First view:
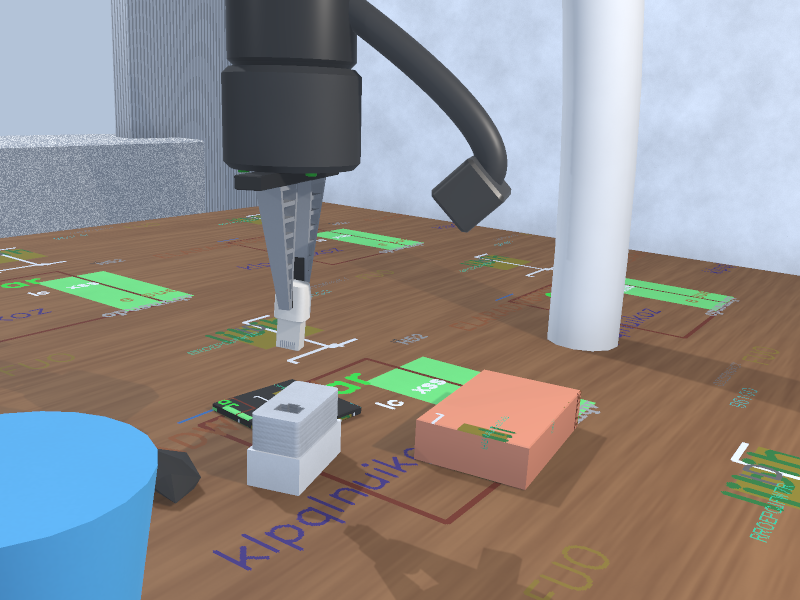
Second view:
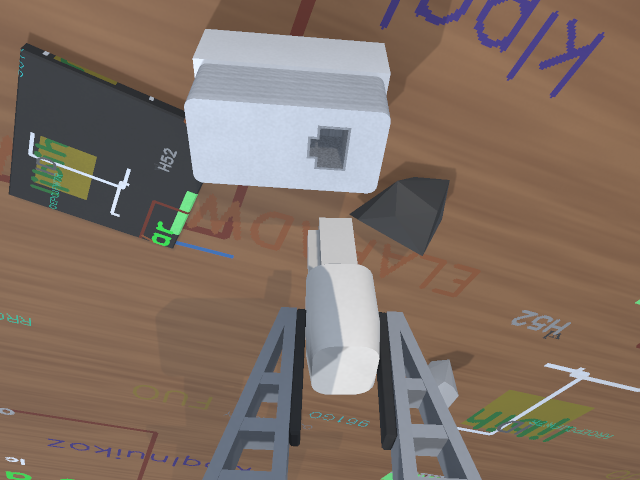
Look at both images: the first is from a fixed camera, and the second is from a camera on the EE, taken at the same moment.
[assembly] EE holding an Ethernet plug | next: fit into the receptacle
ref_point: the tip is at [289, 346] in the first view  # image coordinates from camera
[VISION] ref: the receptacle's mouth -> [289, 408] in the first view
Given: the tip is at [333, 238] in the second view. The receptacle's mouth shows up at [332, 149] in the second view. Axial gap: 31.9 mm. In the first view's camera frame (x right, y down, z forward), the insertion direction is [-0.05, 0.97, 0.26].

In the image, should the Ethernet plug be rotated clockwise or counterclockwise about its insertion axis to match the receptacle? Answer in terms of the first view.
clockwise

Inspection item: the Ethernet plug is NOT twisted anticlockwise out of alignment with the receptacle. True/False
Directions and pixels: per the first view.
False

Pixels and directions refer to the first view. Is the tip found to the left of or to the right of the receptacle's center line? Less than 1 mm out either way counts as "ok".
ok

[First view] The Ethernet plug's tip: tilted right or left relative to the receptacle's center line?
left

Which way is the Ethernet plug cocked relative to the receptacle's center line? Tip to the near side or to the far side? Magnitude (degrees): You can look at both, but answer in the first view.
far side, 3.4 degrees

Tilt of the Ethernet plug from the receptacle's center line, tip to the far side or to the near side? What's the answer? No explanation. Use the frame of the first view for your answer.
far side
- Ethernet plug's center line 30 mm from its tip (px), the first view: [293, 287]
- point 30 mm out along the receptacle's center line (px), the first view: [290, 350]
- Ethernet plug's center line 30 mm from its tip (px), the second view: [343, 360]
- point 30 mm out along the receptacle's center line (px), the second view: [333, 231]
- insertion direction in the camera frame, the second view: [0.01, -0.71, 0.70]
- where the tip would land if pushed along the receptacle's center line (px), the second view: [332, 149]
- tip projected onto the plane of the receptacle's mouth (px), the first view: [288, 408]
